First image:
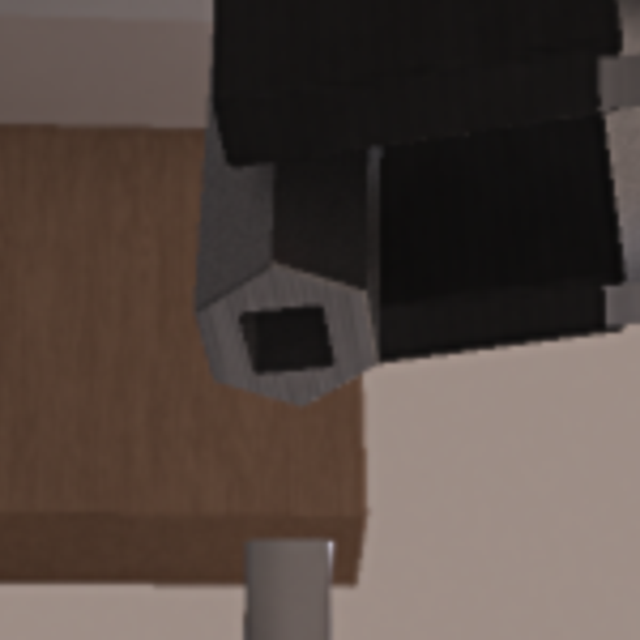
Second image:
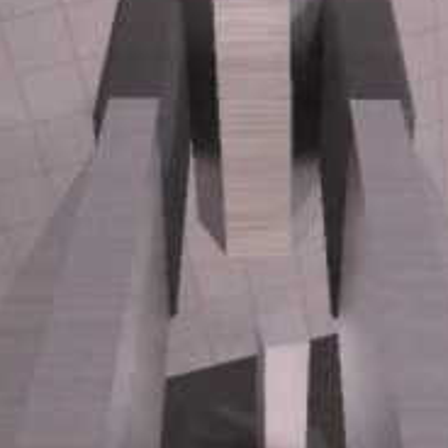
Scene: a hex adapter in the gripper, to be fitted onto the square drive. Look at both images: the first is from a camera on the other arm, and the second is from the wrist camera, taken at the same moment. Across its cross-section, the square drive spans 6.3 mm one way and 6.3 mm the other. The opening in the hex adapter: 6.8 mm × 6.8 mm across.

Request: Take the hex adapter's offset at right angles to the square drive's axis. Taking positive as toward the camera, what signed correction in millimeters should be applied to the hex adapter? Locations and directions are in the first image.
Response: -3.2 mm
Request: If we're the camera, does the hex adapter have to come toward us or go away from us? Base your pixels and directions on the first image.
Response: away from us
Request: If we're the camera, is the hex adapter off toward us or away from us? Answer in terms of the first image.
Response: toward us
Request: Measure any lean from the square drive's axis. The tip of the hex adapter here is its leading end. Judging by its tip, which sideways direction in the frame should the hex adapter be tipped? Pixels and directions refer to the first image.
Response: Right
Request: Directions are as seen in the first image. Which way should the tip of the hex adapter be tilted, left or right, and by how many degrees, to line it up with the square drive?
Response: Right, 2 degrees
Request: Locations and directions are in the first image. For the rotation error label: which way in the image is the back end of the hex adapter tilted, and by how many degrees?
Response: Right, 2°
